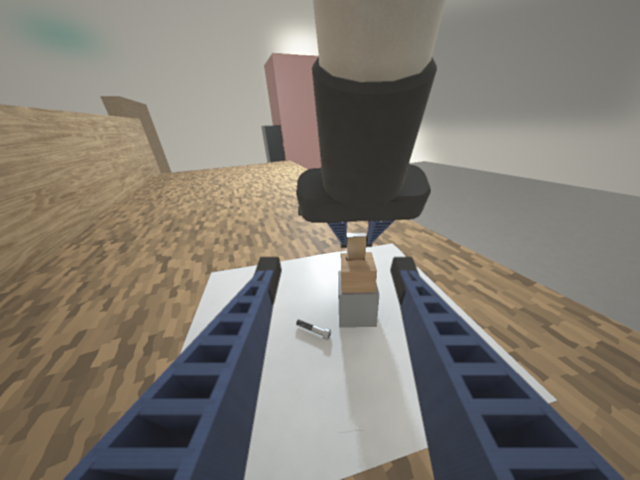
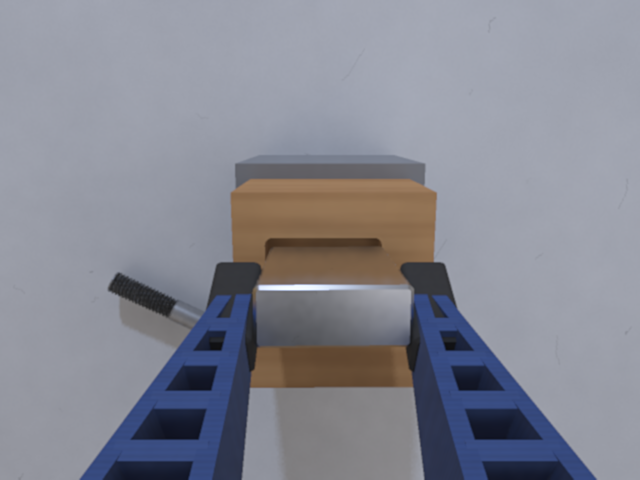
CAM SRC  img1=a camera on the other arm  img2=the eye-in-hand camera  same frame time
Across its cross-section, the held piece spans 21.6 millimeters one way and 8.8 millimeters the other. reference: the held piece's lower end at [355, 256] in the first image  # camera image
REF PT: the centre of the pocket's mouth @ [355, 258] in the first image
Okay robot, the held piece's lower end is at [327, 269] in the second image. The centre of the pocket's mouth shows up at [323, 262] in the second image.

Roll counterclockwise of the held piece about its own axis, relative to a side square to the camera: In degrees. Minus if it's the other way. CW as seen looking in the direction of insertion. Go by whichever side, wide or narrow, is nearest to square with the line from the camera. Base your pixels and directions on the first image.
6
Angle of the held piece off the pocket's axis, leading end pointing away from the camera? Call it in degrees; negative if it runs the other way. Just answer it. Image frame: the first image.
-2
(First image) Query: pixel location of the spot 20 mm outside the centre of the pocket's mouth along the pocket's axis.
[355, 243]
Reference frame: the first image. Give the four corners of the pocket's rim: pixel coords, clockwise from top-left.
[345, 256], [364, 256], [365, 260], [345, 260]
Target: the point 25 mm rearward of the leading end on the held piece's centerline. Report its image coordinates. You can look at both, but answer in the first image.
[356, 237]
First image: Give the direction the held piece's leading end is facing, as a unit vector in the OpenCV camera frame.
[0.03, 0.89, 0.46]
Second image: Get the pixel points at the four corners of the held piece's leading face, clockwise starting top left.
[272, 249], [381, 248], [380, 288], [273, 289]
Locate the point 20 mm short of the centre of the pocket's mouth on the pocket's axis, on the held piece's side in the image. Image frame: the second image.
[324, 294]
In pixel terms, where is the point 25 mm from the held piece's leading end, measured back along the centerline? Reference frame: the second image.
[332, 310]
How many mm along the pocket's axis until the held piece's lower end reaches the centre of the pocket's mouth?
2.5 mm
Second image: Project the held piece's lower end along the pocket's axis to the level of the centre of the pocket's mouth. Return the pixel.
[326, 265]
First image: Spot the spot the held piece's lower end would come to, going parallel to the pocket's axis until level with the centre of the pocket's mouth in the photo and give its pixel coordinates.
[355, 258]
